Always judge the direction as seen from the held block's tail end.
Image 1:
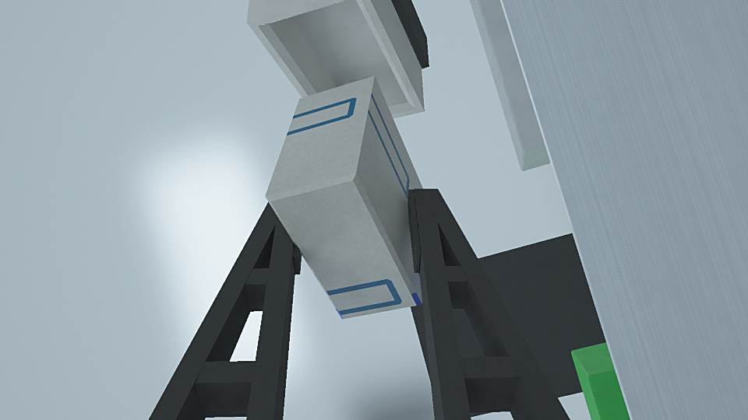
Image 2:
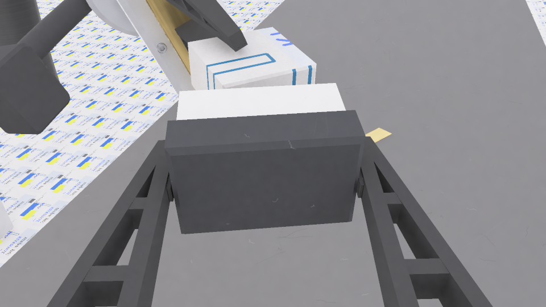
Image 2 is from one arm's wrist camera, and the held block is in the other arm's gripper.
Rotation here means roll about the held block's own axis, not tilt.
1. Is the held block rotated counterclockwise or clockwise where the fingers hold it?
counterclockwise
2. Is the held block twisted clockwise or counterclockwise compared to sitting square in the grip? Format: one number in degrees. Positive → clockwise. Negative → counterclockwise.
-22.0
